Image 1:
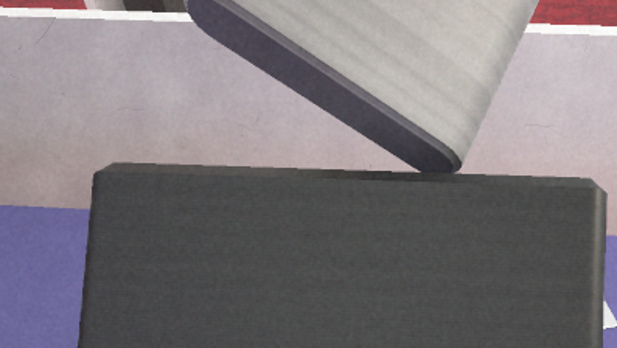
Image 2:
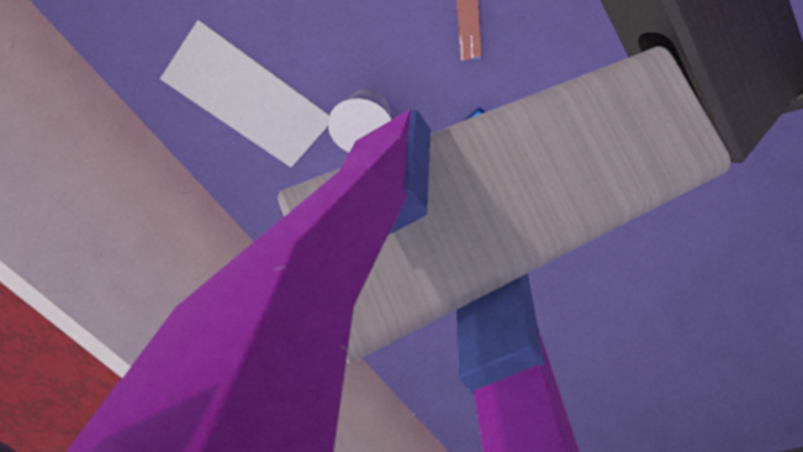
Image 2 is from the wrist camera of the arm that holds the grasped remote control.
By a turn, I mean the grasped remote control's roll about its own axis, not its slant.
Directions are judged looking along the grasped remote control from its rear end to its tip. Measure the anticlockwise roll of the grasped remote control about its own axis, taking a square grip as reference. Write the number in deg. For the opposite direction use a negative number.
31
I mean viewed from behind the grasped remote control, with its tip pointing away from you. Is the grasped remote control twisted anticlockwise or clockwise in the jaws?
anticlockwise
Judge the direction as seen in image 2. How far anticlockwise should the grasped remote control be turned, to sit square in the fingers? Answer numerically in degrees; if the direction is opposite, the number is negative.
-31
